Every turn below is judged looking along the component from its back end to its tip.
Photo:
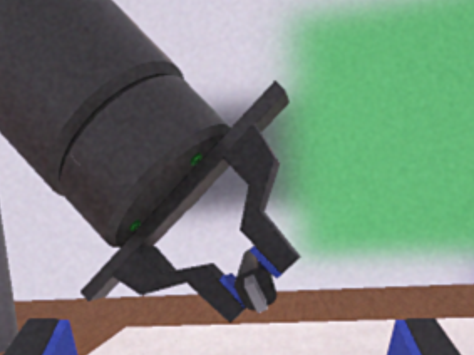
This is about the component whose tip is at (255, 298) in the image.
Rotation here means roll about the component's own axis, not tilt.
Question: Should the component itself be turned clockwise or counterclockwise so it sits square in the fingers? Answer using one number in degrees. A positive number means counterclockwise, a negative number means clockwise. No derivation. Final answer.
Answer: -20
